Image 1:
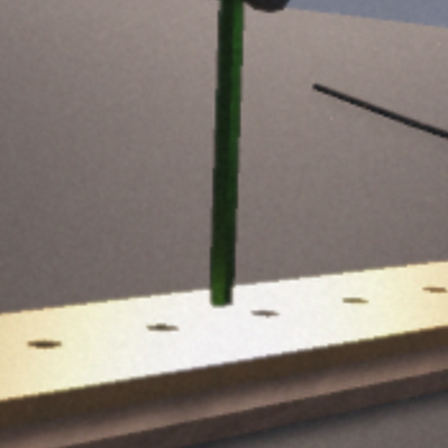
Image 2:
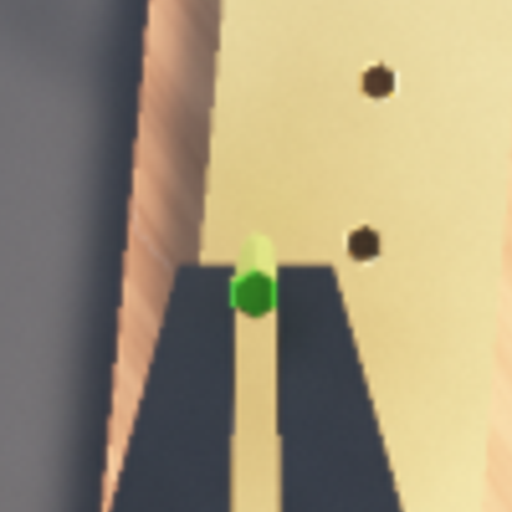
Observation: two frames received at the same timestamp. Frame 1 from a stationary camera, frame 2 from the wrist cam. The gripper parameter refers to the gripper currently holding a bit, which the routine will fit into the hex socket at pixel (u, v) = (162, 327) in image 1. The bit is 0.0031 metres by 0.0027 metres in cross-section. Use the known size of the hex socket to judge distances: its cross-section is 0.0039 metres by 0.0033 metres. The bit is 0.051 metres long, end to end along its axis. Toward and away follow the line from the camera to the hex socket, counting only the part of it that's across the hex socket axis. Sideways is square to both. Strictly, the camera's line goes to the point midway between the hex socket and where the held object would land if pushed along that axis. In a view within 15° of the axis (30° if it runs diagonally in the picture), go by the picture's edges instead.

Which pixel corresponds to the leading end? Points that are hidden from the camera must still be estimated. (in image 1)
[221, 304]

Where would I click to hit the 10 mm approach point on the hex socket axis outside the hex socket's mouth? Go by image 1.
[170, 254]

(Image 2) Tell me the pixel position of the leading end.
[257, 249]

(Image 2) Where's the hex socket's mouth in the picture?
[364, 244]

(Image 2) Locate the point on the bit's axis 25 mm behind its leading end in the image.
[256, 266]

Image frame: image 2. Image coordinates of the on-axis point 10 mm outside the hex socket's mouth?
[371, 260]

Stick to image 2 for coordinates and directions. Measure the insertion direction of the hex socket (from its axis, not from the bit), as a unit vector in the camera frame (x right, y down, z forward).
[0.00, 0.05, 1.00]

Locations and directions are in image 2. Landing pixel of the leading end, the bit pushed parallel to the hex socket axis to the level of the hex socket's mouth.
[257, 240]

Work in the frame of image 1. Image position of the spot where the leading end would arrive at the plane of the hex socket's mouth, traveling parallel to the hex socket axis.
[216, 347]

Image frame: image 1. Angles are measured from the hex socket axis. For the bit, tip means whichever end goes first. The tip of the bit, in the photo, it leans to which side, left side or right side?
right

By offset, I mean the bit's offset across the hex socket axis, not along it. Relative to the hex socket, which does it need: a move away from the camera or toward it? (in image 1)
away

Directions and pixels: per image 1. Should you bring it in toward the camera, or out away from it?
Out away from it

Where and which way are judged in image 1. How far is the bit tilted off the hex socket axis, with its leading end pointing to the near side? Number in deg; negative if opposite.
-3.5

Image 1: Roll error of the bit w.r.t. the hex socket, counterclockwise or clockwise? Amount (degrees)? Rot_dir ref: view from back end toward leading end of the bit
Unclear from this view: probably between 27.0 degrees clockwise and 10.0 degrees counterclockwise. A closer look or another angle would help.

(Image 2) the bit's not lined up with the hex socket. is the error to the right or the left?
to the left
